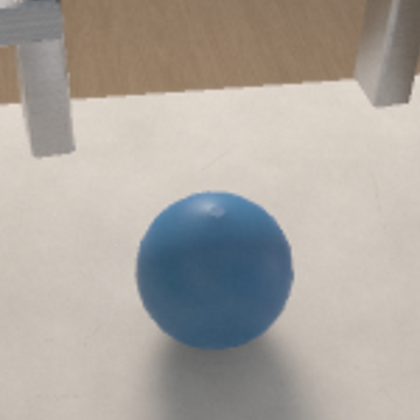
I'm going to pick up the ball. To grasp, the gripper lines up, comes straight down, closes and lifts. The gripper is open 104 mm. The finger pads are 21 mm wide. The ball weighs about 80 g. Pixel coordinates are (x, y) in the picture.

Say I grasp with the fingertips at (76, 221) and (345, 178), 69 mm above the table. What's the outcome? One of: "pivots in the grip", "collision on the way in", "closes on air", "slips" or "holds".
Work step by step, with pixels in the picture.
Way in: clear.
Between the pads: nothing. They close 6 mm short of it.
Answer: closes on air
